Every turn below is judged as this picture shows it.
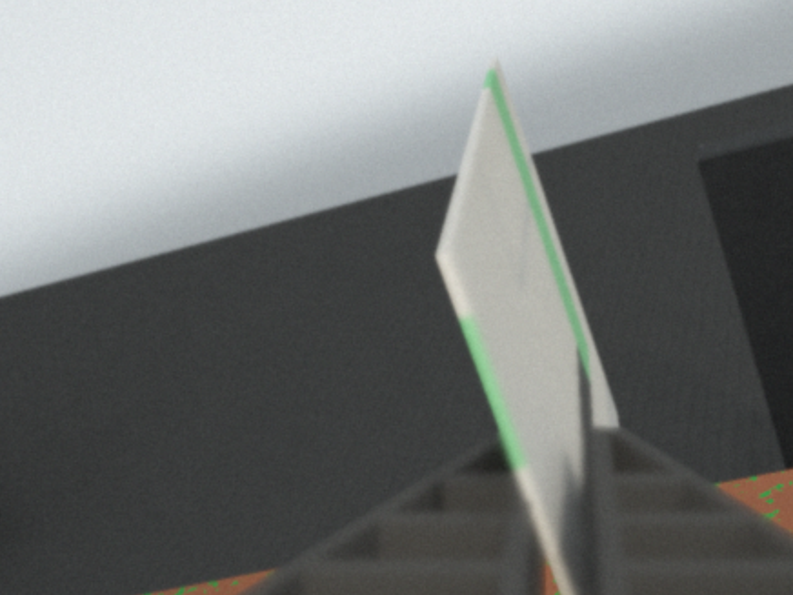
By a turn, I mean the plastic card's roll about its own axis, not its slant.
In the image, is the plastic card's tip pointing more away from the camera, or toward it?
away
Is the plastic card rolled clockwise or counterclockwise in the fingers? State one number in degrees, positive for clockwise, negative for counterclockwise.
-18
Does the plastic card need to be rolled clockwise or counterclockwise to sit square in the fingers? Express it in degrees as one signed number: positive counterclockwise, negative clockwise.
-18
